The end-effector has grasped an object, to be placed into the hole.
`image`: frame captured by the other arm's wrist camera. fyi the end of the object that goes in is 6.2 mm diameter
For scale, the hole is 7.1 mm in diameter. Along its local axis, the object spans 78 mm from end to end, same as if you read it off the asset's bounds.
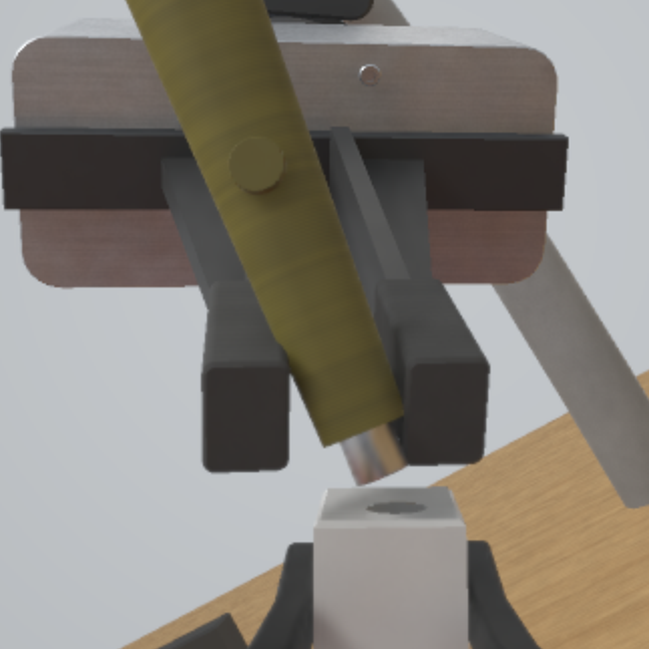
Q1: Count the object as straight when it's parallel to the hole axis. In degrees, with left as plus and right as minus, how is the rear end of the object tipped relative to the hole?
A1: +21°

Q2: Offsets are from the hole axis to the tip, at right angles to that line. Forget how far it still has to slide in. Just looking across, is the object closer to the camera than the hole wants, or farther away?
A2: closer

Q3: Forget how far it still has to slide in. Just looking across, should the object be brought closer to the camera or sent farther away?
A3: farther away

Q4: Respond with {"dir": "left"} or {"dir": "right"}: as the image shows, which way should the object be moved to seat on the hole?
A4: {"dir": "right"}

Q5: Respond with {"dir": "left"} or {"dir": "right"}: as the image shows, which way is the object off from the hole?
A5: {"dir": "left"}

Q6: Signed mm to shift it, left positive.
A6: -1.5 mm

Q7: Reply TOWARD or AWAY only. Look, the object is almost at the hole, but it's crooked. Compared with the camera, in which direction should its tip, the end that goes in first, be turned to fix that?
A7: AWAY

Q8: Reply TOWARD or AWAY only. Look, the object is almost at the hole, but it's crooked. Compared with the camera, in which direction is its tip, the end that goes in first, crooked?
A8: TOWARD
